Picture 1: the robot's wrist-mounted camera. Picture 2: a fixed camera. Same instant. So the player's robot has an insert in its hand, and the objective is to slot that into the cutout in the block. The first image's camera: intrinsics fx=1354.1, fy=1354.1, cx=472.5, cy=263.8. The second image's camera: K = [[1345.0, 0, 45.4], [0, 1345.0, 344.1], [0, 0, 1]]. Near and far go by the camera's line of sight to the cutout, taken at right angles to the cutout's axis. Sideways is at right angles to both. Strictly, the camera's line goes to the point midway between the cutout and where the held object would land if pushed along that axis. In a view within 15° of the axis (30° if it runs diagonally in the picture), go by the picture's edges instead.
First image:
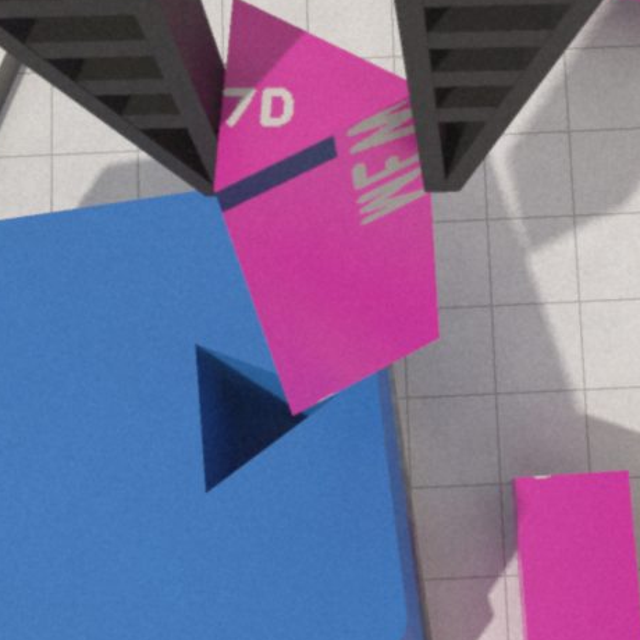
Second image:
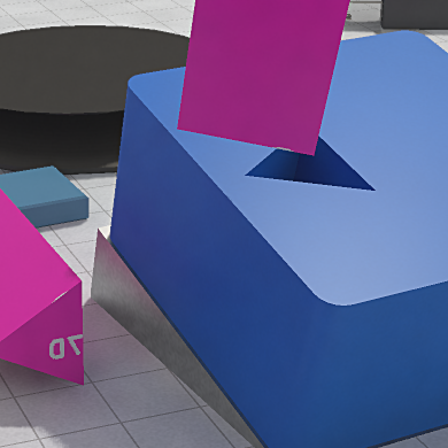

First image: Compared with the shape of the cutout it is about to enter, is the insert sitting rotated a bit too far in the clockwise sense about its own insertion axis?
Yes
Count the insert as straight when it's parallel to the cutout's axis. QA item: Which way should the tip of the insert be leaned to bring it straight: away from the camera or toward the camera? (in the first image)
The tip should be leaned 2° away from the camera.
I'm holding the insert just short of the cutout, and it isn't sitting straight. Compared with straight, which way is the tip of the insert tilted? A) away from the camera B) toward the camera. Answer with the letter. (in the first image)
B
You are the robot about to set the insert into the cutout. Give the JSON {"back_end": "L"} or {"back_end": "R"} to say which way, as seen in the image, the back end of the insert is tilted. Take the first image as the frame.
{"back_end": "R"}
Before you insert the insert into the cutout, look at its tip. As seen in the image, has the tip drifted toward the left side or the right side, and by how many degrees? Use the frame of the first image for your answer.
The left side, 3 degrees
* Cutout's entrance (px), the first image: (245,410)
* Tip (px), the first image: (344,338)
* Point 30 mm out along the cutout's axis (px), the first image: (203,343)
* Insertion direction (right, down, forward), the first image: [0.03, 0.40, 0.92]
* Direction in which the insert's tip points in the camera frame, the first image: [0.00, 0.45, 0.89]
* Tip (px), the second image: (250,120)
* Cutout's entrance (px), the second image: (308,162)
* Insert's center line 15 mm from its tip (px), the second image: (264,46)
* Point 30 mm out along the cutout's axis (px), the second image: (342,18)
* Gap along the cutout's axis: 14.8 mm
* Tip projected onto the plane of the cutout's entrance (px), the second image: (237,189)
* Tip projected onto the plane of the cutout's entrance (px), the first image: (356,371)
